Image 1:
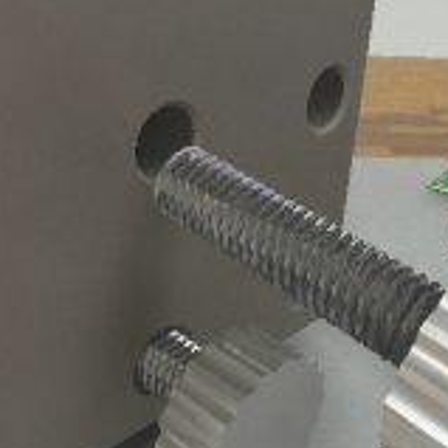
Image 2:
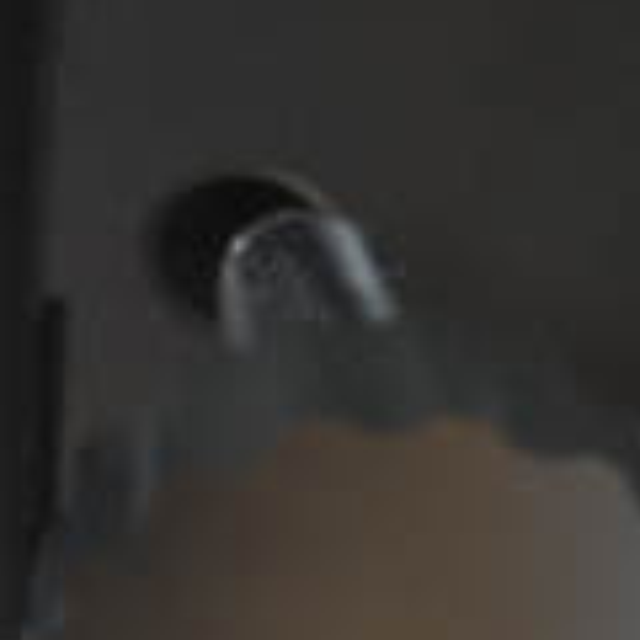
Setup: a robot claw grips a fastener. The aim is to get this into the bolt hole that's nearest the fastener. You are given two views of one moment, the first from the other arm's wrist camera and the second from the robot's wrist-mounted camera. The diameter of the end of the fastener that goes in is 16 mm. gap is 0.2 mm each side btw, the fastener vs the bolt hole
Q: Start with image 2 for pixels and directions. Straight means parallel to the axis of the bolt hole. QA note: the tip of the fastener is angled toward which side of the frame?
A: Left
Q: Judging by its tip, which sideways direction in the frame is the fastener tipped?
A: Left
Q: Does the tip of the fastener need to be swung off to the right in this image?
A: Yes.
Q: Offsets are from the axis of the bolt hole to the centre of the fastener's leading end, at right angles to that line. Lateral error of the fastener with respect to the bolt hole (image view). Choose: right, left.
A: Right
